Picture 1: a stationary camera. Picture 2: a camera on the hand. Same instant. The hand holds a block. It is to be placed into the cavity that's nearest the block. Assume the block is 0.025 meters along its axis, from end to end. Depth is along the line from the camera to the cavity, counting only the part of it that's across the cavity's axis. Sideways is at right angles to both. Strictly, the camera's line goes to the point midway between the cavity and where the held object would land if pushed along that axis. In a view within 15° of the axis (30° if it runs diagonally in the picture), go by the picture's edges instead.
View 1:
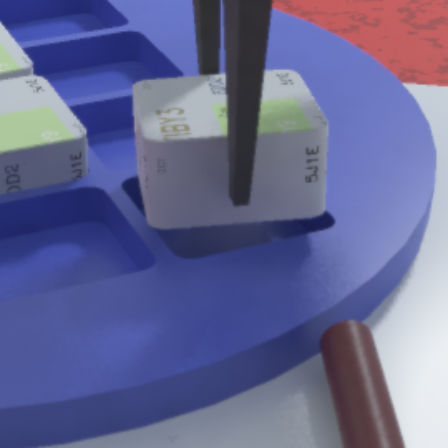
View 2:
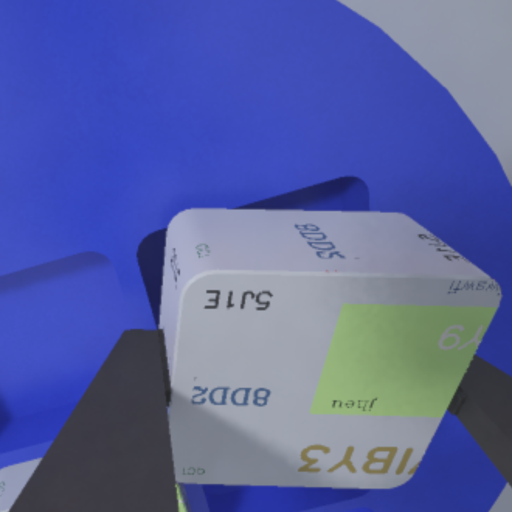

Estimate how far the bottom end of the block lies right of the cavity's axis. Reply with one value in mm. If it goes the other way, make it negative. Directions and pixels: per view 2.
0.3

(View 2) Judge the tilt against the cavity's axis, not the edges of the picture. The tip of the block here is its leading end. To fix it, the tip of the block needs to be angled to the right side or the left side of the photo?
It needs to be angled to the left side.

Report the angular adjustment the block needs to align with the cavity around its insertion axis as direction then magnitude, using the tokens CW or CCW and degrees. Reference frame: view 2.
CCW 17
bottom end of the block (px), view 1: (226, 188)
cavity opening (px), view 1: (225, 202)
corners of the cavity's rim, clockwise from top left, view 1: (115, 180), (264, 150), (342, 225), (179, 262)
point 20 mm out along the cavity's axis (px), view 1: (227, 139)
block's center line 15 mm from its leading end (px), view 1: (225, 138)
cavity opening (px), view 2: (262, 302)
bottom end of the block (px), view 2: (271, 313)
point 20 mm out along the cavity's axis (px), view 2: (299, 356)
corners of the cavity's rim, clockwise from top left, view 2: (130, 238), (368, 168), (372, 357), (179, 407)
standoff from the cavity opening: 4.8 mm
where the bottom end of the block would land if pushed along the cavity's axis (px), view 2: (263, 302)
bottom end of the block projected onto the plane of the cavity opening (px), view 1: (225, 202)
